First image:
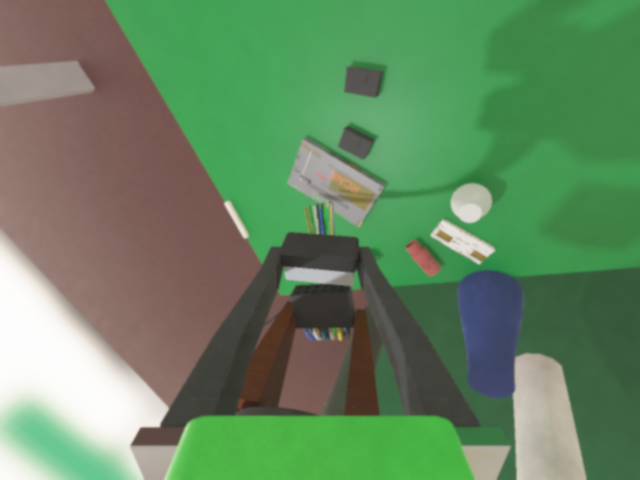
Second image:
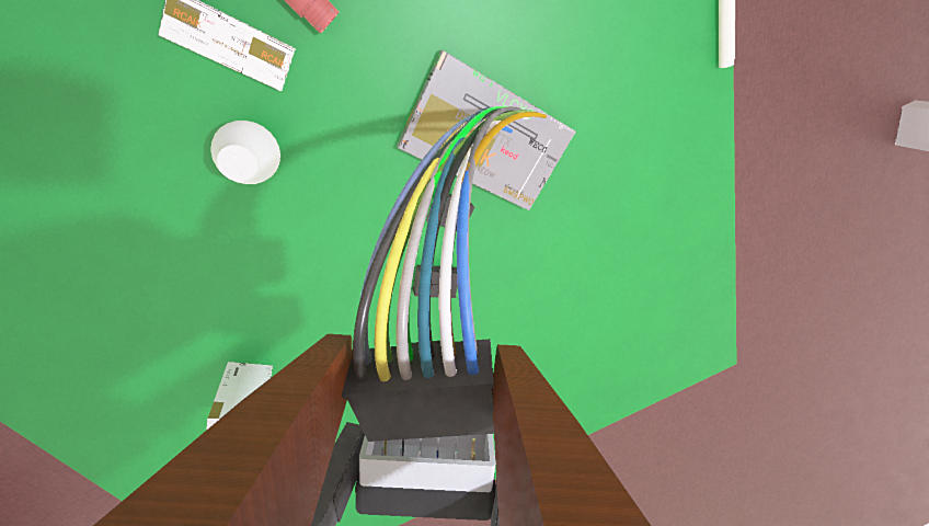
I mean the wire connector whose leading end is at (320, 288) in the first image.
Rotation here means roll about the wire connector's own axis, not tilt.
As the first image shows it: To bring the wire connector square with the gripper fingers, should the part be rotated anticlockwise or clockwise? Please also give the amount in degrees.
Anticlockwise, 2°

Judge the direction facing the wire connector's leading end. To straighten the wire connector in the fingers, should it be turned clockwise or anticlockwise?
Anticlockwise

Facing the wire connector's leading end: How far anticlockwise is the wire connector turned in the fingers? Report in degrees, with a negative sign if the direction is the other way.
-2

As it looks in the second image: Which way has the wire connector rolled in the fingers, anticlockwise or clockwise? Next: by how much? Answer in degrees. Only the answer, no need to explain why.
Anticlockwise, 2°
